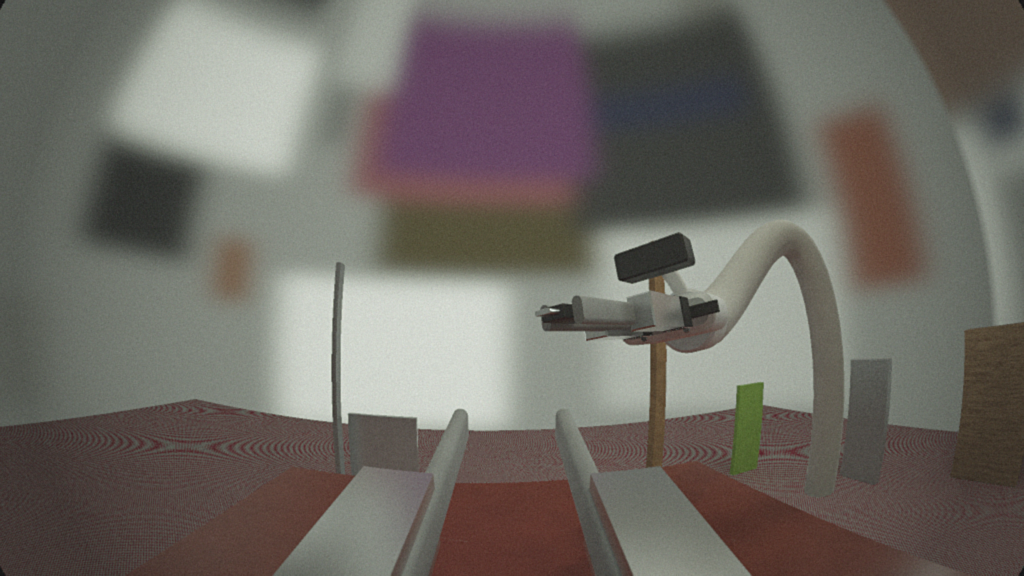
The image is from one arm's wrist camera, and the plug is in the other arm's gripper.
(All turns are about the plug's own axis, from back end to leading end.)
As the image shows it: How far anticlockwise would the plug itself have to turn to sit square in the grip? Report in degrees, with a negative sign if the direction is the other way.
0.0

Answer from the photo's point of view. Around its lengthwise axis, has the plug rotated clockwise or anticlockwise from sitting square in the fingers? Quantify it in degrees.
0.0 degrees
